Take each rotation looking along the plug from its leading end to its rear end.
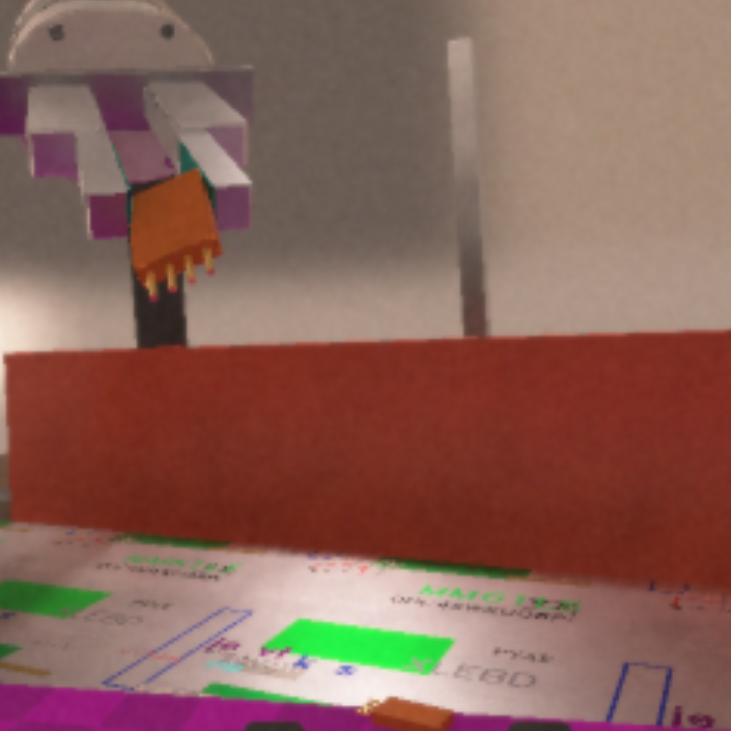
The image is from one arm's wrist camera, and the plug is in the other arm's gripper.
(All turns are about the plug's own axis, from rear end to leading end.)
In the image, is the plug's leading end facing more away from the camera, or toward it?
Toward
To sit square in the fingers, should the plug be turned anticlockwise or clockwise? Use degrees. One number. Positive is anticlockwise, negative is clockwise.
-25
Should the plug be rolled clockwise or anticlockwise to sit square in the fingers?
Clockwise
